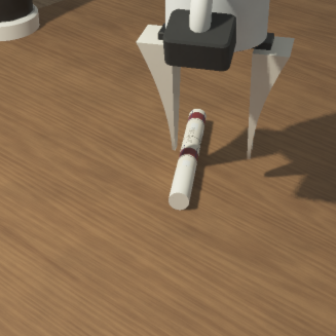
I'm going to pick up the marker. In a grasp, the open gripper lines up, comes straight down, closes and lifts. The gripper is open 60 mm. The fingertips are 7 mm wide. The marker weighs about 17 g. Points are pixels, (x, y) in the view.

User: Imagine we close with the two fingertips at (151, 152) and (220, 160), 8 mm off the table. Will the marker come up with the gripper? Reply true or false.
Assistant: true
